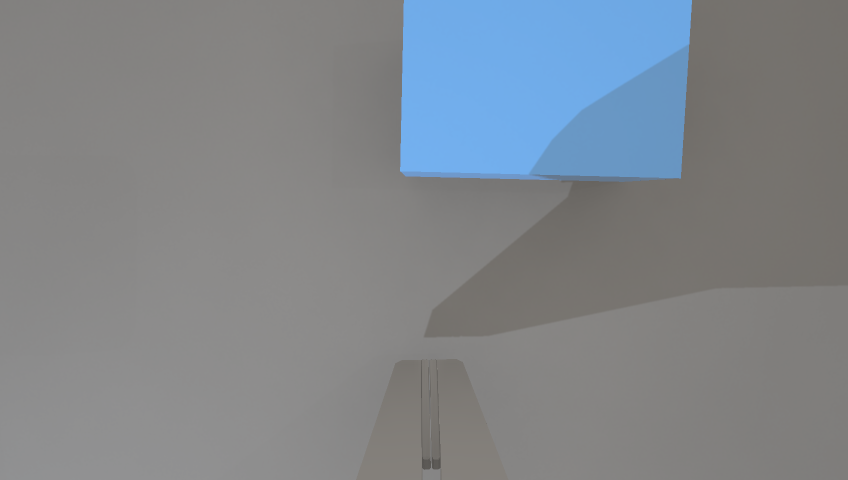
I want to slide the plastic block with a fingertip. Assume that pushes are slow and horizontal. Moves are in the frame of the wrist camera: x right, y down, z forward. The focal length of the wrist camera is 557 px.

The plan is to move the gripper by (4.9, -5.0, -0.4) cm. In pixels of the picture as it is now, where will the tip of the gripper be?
(632, 159)

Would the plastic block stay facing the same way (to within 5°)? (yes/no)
no
